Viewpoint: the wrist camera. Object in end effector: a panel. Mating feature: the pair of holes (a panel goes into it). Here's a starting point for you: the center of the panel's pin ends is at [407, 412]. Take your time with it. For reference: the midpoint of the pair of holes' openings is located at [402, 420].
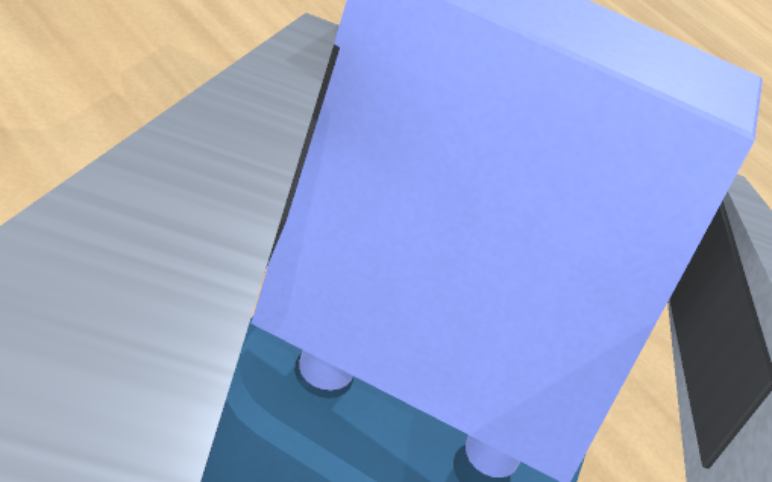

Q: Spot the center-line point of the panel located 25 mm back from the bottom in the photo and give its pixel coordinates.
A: [474, 250]
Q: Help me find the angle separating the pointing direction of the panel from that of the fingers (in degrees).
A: 91
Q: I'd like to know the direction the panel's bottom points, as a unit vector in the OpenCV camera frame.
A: [-0.32, 0.84, 0.43]
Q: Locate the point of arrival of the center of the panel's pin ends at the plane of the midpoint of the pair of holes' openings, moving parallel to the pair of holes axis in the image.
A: [403, 420]
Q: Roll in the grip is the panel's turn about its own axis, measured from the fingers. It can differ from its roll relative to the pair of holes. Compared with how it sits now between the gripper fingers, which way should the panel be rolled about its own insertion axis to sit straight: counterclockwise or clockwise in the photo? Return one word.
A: counterclockwise
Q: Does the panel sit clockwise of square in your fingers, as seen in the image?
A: Yes
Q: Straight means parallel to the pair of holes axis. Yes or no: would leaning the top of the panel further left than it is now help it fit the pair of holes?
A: no
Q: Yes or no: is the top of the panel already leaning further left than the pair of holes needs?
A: yes
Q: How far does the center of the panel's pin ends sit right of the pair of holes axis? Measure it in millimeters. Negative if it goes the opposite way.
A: 0
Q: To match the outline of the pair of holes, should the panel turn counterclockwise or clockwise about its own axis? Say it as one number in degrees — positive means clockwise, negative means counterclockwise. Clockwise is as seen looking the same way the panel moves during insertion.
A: 1
